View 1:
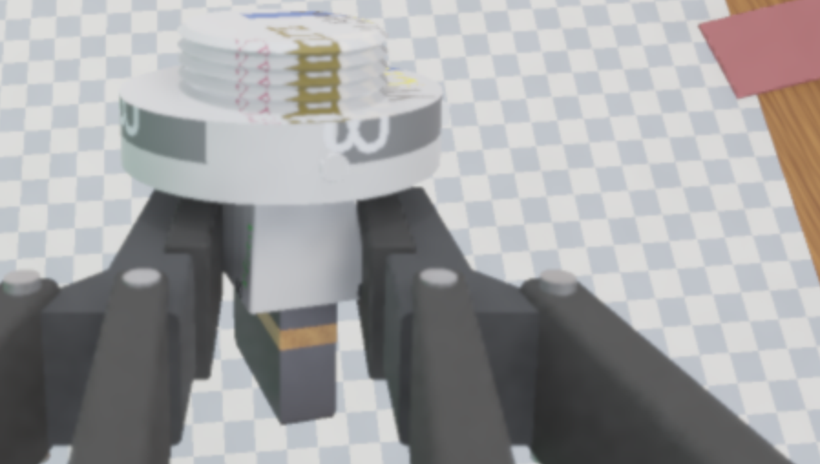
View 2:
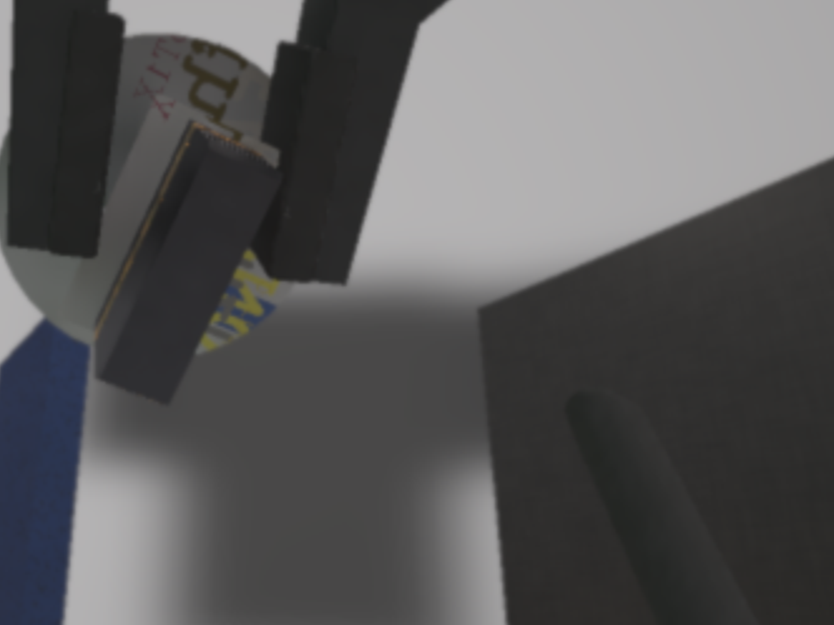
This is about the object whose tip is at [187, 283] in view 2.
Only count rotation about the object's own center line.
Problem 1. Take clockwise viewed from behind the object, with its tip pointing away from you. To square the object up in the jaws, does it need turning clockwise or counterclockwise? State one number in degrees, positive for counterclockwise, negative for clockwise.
-17
